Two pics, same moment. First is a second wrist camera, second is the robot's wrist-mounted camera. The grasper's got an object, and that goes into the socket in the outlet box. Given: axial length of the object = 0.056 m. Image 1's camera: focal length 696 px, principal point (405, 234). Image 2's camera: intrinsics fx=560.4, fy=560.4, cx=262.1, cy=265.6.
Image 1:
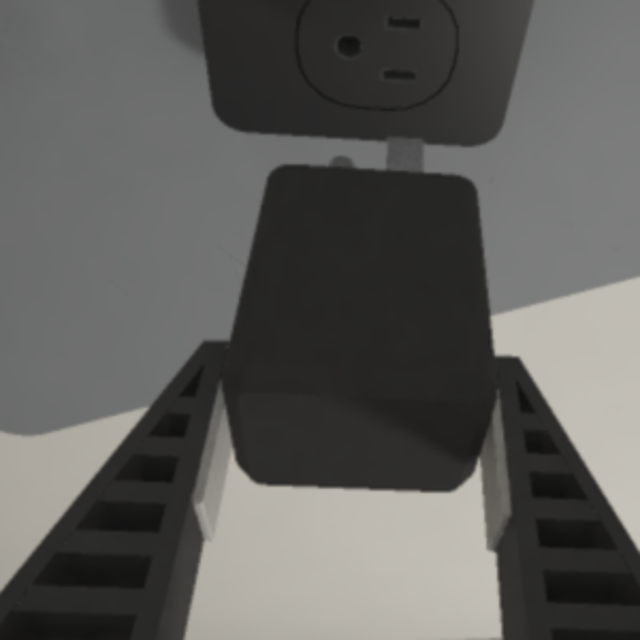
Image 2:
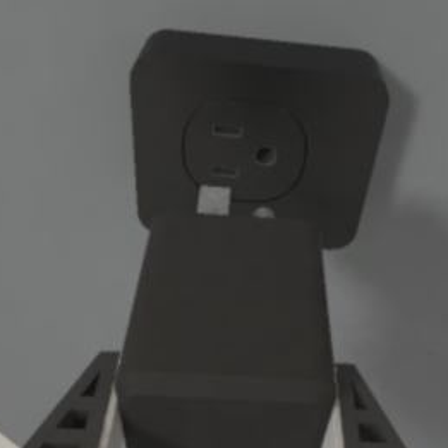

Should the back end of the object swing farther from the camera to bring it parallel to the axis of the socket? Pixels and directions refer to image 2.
No
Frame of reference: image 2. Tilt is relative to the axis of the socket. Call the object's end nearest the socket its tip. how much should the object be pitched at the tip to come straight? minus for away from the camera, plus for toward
-4°
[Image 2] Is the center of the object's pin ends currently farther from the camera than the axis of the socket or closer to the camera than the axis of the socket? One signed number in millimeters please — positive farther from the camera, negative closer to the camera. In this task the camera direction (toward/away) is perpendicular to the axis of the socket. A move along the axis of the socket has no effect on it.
-3.3
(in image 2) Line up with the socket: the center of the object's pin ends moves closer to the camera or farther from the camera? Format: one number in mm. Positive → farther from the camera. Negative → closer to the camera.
3.3
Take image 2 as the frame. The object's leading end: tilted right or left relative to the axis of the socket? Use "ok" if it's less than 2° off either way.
ok
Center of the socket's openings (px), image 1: (377, 49)
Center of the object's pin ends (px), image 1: (374, 166)
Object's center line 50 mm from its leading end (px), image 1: (359, 405)
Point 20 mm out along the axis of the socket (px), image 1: (375, 108)
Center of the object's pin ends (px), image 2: (237, 213)
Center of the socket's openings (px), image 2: (244, 154)
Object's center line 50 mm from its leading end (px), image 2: (225, 405)
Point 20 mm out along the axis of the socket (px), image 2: (240, 193)
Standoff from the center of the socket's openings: 32.9 mm
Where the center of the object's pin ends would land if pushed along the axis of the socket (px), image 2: (244, 143)
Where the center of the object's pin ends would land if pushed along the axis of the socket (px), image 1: (376, 62)
